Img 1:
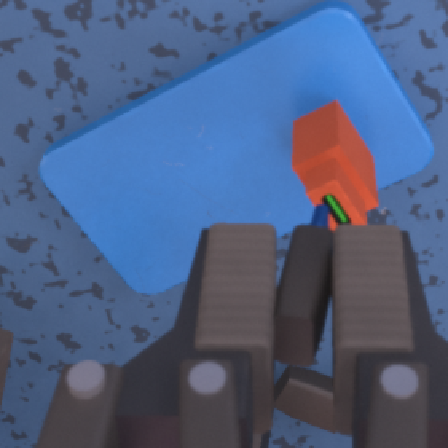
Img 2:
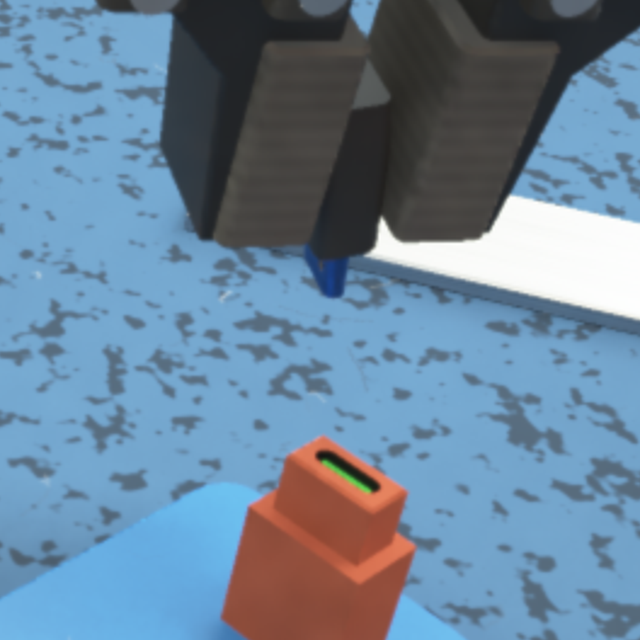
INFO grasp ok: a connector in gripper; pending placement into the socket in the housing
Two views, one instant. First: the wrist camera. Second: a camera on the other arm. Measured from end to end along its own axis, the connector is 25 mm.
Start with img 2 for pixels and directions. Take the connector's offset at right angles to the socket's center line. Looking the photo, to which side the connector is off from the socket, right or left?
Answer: Left
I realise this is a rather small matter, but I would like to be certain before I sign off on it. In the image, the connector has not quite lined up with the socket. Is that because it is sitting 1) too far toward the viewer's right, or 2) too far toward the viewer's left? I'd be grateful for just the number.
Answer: 2
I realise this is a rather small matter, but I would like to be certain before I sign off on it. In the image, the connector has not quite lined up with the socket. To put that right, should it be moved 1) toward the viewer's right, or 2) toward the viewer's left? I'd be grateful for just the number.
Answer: 1
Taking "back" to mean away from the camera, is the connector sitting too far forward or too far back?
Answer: too far back
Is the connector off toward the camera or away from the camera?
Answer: away from the camera
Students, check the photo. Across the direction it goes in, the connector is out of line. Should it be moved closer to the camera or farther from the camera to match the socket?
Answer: Closer
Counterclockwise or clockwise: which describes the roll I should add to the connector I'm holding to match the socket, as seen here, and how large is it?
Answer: Counterclockwise, 30.5°.
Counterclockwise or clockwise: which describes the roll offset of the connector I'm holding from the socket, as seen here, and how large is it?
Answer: Clockwise, 30.5°.
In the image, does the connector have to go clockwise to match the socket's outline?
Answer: No.
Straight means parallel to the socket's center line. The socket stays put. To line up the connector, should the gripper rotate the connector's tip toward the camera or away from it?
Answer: Rotate the tip 10.4° toward the camera.
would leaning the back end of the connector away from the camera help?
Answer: yes
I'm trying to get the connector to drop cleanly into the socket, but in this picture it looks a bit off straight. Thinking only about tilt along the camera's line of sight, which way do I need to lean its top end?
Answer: Away from the camera
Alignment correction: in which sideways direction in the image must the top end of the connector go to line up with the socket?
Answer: Right
